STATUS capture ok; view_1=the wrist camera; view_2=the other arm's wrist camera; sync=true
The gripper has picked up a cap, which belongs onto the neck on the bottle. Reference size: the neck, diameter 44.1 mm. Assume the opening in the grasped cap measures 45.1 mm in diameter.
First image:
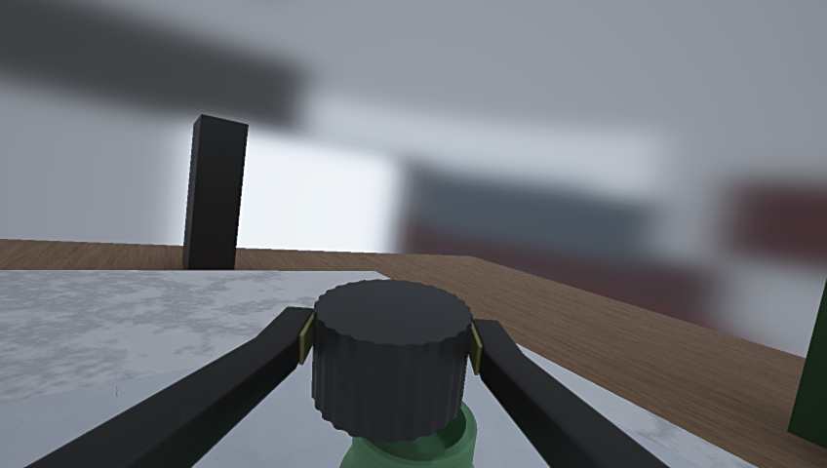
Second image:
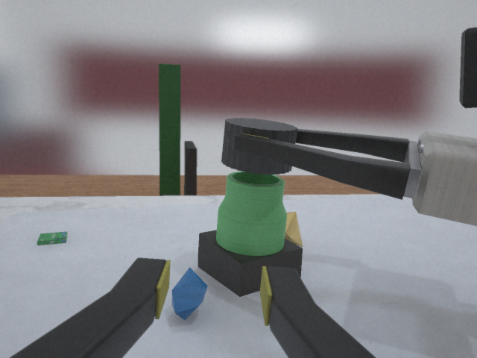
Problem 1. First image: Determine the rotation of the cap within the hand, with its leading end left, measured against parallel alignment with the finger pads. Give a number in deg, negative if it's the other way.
0
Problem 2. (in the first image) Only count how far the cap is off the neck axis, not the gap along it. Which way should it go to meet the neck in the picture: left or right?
Right
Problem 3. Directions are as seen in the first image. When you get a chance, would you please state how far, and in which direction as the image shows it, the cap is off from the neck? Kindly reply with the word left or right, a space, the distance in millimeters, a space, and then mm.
left 10.7 mm
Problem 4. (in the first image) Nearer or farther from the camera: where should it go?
farther
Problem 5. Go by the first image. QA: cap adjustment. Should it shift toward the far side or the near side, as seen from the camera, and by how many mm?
Far side, 3.9 mm
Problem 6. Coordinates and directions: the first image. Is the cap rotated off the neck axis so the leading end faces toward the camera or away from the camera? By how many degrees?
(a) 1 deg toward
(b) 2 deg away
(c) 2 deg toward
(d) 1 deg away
b
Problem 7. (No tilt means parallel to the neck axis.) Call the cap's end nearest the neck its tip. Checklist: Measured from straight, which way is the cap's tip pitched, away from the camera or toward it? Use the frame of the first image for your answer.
The tip is pitched 2° away from the camera.
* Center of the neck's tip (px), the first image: (416, 414)
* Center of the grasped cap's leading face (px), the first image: (388, 385)
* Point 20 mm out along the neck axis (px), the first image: (421, 363)
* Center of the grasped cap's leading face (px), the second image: (256, 164)
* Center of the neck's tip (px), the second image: (255, 177)
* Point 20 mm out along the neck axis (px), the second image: (258, 152)
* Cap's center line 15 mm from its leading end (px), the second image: (258, 144)
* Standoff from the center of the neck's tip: 12.8 mm
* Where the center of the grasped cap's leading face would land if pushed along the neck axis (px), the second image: (254, 181)
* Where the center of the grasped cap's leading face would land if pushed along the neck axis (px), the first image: (385, 418)
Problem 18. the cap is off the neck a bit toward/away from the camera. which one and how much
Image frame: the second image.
toward, 11.4 mm
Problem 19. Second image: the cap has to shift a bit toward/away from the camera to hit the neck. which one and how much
away, 11.4 mm
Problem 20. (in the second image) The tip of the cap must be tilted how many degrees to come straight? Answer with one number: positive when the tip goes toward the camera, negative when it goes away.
+2°
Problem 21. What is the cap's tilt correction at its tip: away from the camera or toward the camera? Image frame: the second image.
The tip needs 2° toward the camera.
